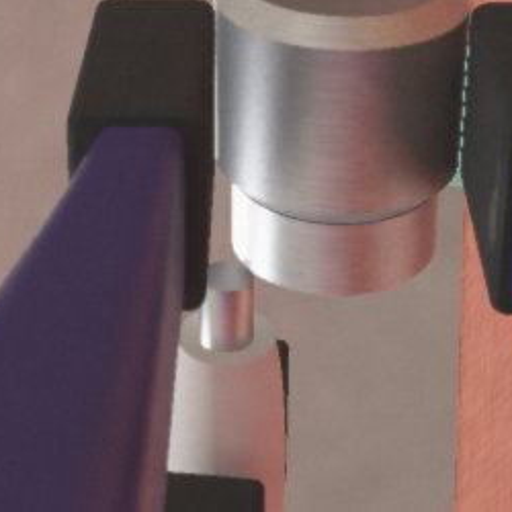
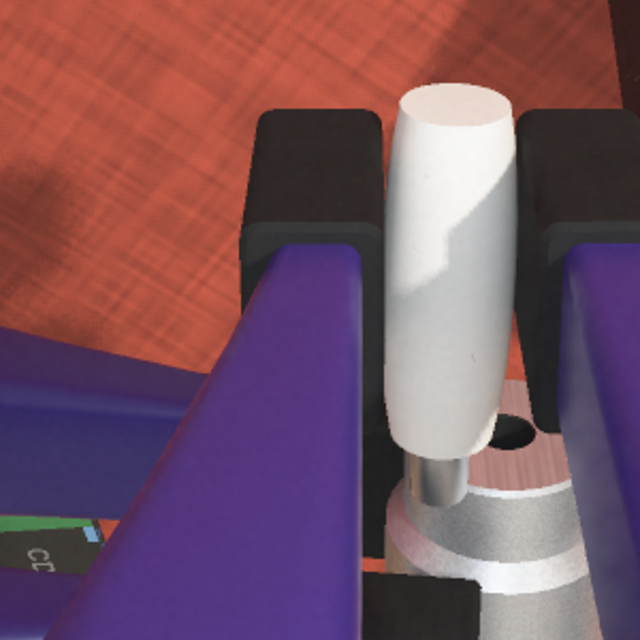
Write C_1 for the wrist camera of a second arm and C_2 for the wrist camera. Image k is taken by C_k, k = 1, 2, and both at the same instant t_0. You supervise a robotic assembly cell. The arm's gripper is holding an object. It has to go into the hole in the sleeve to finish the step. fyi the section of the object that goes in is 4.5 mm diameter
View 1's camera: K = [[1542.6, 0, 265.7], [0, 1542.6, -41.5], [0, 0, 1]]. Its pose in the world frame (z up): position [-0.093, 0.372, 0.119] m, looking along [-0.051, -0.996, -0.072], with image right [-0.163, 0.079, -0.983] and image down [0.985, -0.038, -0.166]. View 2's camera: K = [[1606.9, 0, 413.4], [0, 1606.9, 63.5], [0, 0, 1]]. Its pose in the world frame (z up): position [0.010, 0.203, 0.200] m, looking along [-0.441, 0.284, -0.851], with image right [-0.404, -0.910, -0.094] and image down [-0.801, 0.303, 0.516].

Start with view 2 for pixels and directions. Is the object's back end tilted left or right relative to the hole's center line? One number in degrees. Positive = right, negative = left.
1

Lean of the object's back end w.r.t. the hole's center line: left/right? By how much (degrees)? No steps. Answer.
1 deg right

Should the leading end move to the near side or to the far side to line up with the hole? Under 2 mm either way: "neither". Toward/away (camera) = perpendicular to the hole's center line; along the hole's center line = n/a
Far side

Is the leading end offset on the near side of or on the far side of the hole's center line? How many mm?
9 mm to the near side
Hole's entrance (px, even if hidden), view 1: (333, 242)
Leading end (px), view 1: (226, 276)
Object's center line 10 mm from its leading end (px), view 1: (226, 378)
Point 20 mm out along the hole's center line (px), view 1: (326, 438)
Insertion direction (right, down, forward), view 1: [0.01, -0.93, -0.37]
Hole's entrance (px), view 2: (505, 431)
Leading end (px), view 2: (438, 490)
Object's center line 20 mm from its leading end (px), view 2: (448, 266)
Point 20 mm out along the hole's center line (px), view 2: (514, 218)
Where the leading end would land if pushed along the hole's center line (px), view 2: (438, 492)
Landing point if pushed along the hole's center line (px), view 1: (226, 274)

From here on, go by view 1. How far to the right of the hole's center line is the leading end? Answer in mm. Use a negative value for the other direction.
-9

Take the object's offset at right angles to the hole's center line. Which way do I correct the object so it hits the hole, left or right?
right
